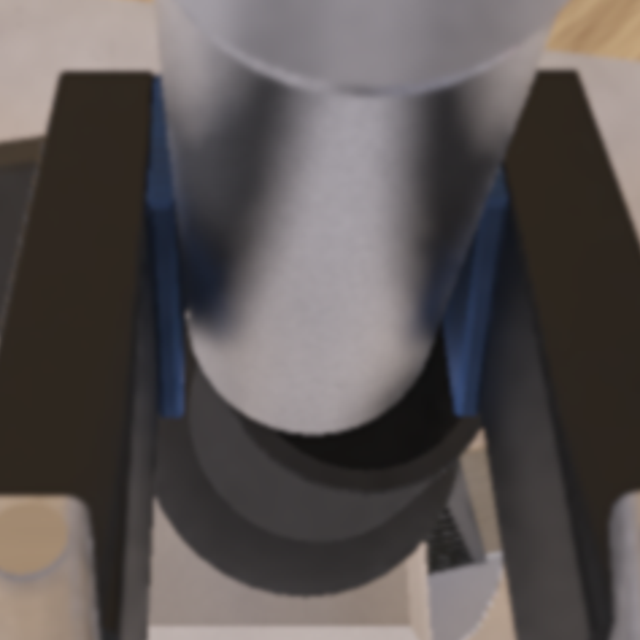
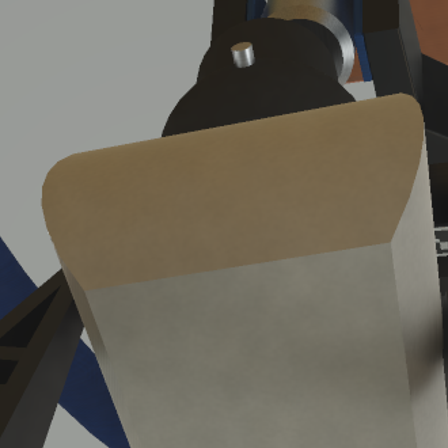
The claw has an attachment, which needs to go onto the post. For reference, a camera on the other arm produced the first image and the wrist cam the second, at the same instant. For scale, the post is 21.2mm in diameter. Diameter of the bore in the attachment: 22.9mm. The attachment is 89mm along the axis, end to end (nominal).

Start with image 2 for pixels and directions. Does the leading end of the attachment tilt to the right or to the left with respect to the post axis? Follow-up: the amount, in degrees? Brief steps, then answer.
Leading end at (267, 86)
50 mm back along its center line: (265, 222)
If it were straight, that would be at (222, 226)
The difference has a component of 40.4 px to the right
At about 6.6 px/mm, that's 40.4 / 6.6 = 6.1 mm
Its tail end leans asin(6.1 / 50) = 7° that way, so its leading end points to the left
Answer: 7 degrees left
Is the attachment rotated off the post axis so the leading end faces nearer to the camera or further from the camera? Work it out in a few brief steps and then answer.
If it were straight, the attachment would be seen about 26° from end-on
It's seen about 23° from end-on
Its tail end leans 26 - 23 = 3° nearer to the camera, so its leading end points further from the camera
Answer: further
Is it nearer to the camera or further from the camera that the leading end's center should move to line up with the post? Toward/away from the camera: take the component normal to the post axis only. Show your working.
Leading end at (267, 86), post at (300, 60)
Gap along the axis ≈ 12.3 mm
Pushed straight on, it lands at (275, 60)
Its miss has a component of 7.5 px further from the camera
Scale that way ≈ 4.71 px/mm
Offset = 7.5 / 4.71 = 1.6 mm
Answer: nearer
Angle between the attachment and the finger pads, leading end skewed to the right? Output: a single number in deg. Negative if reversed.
-4
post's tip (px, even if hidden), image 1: (310, 317)
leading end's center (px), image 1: (359, 348)
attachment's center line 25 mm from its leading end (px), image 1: (313, 414)
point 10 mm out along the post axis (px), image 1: (306, 349)
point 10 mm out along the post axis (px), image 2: (294, 81)
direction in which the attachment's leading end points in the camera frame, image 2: [0.05, -0.61, 0.79]
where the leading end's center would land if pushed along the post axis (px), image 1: (368, 309)
